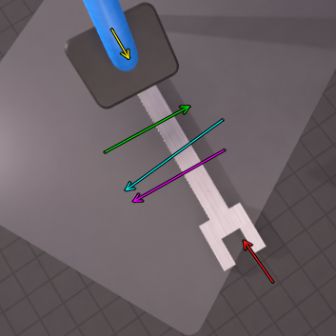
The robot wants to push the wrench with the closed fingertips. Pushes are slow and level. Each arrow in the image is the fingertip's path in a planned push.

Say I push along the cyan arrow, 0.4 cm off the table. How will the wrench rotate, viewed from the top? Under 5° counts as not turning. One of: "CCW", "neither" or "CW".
CCW
